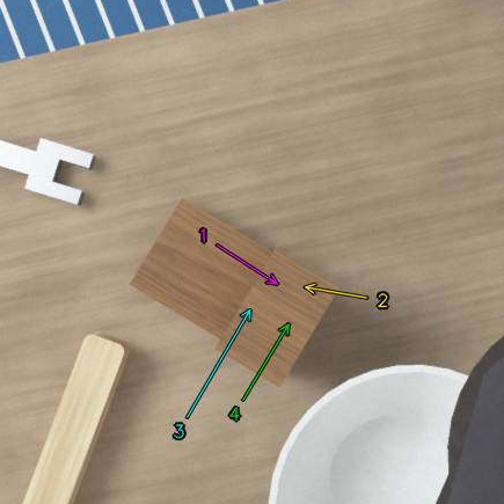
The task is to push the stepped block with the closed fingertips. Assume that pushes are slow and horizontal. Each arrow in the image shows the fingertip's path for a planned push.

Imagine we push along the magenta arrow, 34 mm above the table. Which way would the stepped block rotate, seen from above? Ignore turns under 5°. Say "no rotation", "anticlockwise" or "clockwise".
clockwise
